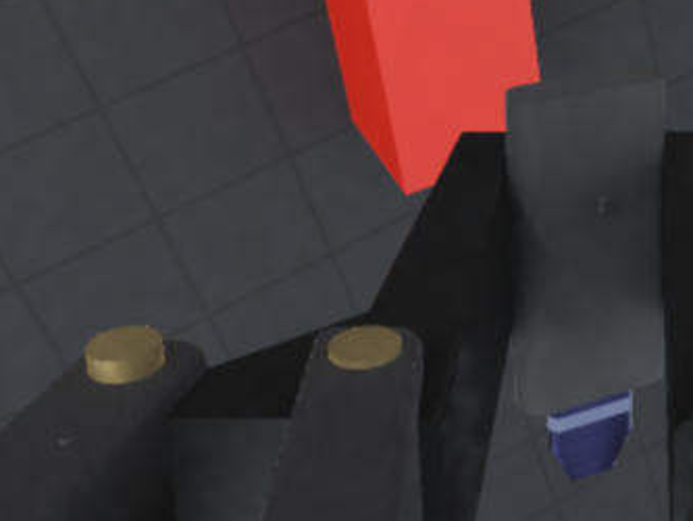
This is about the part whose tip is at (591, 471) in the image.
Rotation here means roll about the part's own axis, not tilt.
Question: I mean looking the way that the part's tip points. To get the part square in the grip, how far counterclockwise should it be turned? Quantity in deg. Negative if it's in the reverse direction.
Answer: -30
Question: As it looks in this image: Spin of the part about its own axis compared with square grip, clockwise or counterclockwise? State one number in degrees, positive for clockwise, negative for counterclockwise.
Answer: -30
